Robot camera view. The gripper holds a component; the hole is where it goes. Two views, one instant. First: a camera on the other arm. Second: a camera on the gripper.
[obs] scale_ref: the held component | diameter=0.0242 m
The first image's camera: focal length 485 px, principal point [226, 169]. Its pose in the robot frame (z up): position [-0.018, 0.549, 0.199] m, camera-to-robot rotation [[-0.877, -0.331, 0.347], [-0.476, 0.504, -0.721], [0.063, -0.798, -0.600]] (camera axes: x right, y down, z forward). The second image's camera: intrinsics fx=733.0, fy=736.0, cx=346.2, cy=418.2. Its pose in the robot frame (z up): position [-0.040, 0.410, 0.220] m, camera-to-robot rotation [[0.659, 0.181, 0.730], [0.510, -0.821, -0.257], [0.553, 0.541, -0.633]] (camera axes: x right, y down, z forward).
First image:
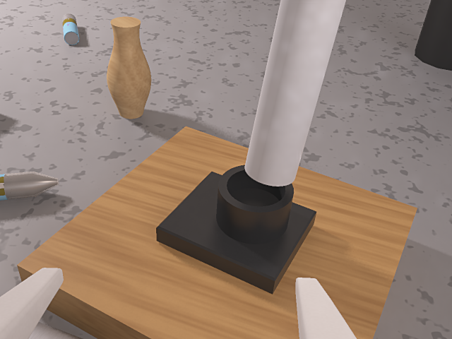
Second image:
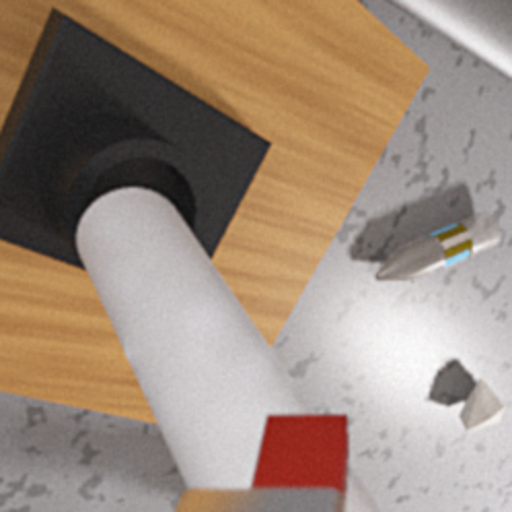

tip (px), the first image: [270, 171]
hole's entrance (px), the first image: [256, 186]
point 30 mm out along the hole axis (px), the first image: [262, 134]
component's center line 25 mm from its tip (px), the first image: [281, 124]
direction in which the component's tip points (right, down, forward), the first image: [-0.16, 0.84, 0.53]
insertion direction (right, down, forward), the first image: [-0.06, 0.80, 0.60]
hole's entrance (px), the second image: [141, 216]
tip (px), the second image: [131, 238]
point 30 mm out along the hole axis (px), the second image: [194, 268]
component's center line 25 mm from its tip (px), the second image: [164, 295]
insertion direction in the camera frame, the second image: [-0.55, -0.54, 0.63]
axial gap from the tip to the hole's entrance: 8.5 mm
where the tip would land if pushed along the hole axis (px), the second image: [118, 224]
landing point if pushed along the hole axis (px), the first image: [267, 185]
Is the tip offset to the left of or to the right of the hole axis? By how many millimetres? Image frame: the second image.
left, 5.9 mm
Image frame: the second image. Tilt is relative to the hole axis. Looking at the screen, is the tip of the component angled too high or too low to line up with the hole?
Too high
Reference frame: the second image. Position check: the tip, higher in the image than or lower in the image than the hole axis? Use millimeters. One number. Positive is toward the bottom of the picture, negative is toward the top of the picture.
0.5
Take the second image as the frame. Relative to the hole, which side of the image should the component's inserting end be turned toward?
Left
